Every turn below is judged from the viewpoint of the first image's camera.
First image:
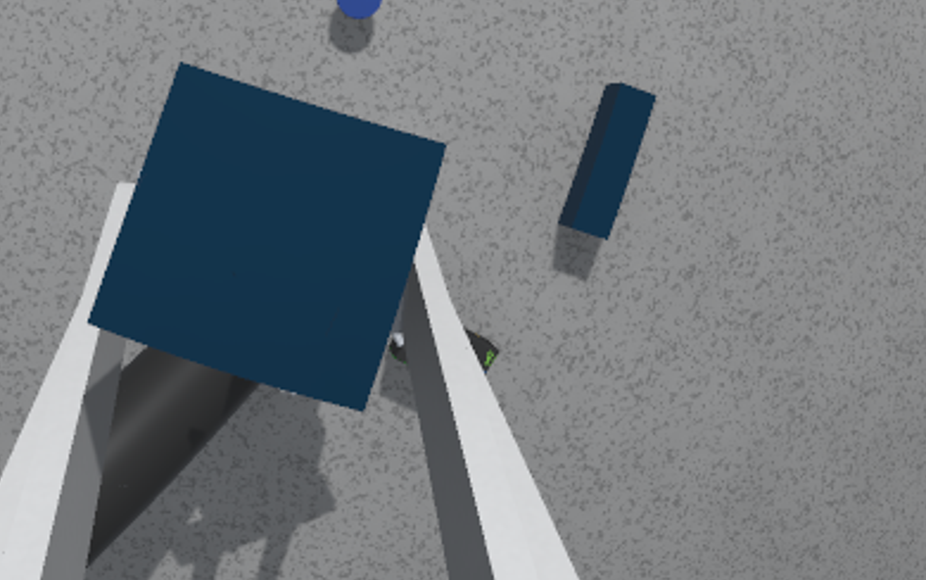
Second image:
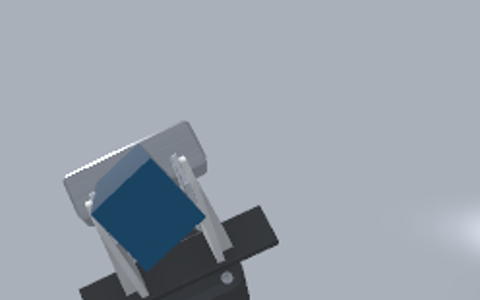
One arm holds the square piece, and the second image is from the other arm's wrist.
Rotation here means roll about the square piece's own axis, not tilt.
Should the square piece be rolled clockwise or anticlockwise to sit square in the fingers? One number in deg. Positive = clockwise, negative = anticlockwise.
-18.1
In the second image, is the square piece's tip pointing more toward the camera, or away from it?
toward
